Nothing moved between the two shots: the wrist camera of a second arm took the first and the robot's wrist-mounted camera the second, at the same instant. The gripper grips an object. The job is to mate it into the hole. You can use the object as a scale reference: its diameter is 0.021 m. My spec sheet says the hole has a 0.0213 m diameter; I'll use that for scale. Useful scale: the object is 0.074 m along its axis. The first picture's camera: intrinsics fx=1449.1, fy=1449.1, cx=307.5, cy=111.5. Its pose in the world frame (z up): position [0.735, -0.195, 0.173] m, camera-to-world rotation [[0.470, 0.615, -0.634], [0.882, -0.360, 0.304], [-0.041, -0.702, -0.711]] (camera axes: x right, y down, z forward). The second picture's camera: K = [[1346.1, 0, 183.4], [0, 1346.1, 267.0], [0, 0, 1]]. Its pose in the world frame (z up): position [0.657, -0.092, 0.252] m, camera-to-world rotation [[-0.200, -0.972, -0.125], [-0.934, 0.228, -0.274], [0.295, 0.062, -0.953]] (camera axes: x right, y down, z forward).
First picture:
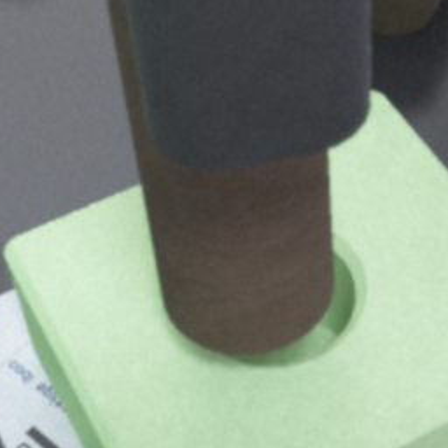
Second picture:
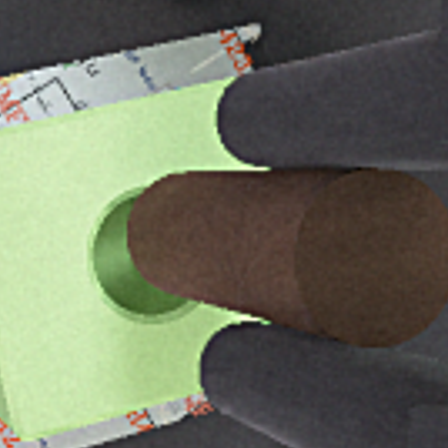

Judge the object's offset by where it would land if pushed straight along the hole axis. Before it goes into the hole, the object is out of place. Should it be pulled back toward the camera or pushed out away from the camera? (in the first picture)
Pushed out
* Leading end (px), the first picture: (247, 283)
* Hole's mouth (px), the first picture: (271, 288)
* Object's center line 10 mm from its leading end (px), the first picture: (241, 229)
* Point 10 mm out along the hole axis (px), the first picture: (266, 238)
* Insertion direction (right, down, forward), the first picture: [0.04, 0.70, 0.71]
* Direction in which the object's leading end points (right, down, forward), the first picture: [0.04, 0.70, 0.71]
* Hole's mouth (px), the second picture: (154, 254)
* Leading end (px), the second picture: (186, 233)
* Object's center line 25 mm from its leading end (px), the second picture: (235, 240)
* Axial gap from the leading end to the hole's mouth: 7 mm
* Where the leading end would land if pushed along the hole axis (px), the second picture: (173, 232)
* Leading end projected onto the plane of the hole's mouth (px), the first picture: (252, 319)
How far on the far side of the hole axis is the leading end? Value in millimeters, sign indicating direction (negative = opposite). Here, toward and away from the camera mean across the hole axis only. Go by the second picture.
3
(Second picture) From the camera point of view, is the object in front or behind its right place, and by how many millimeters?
Behind, 3 mm
